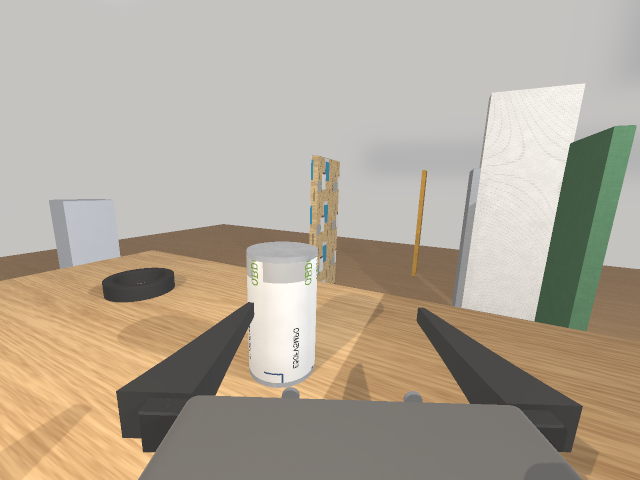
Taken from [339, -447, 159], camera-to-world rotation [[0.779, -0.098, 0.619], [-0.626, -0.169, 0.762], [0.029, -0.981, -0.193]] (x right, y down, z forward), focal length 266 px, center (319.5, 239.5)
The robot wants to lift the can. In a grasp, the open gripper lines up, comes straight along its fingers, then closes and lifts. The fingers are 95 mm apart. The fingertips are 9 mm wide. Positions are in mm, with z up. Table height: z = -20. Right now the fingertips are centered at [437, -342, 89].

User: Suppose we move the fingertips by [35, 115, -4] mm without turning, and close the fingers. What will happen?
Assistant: It's held firmly, and lifts cleanly.

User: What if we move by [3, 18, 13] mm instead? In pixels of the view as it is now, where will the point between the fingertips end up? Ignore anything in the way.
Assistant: [321, 280]

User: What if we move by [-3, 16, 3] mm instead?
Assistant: [315, 299]

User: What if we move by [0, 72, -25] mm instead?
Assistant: [274, 306]

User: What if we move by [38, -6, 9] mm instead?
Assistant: [386, 286]

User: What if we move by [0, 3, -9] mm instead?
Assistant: [331, 323]

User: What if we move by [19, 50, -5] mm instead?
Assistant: [310, 286]

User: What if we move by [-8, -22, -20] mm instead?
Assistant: [350, 367]

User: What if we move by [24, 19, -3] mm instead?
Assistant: [342, 296]
